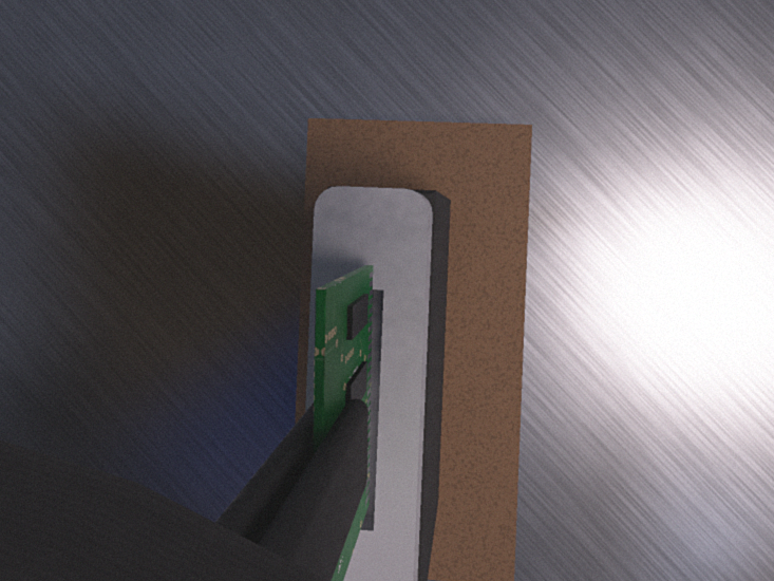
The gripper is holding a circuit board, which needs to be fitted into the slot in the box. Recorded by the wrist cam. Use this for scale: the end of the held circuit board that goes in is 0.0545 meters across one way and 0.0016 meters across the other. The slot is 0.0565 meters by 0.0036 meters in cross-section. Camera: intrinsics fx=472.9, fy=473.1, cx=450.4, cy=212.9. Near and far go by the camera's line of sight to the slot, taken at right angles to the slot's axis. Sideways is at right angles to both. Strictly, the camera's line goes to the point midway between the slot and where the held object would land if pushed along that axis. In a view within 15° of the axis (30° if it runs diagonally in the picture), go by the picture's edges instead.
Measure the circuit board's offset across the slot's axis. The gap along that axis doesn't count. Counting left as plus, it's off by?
3.8 mm
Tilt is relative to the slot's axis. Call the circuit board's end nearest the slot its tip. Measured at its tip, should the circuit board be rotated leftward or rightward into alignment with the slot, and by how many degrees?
Rightward, 1.5°
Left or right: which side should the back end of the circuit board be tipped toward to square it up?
Left
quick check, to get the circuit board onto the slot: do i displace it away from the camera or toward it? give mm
away from the camera, 6.1 mm
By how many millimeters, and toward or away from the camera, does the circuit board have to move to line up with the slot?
6.1 mm away from the camera.
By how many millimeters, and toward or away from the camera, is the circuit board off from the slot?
6.1 mm toward the camera.
